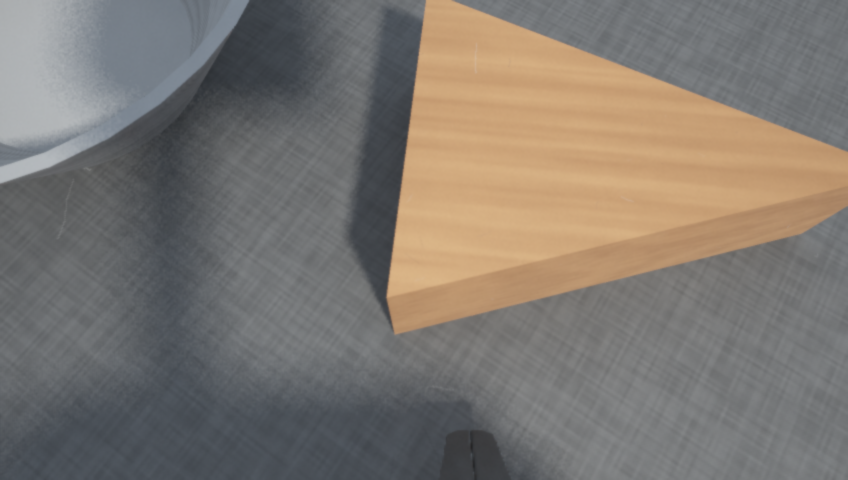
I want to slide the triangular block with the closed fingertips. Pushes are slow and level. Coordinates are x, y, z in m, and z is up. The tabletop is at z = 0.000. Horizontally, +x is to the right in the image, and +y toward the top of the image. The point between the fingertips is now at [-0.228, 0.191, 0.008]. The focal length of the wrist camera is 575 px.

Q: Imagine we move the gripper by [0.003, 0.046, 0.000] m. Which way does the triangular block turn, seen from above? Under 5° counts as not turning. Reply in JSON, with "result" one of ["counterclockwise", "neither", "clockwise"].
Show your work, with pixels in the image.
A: The push goes from [469, 438] to [476, 239].
In the image, it goes mostly up.
The center of mass is at [553, 179]. Projected to the push's height, it's at [546, 195].
The push's line passes left of the center of mass.
Pushing up, left of the center of mass, turns it clockwise.
Answer: {"result": "clockwise"}

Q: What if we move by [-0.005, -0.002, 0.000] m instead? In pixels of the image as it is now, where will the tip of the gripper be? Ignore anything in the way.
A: [448, 449]

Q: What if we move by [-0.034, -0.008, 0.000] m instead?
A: [310, 478]

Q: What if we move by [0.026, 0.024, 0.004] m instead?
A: [585, 325]
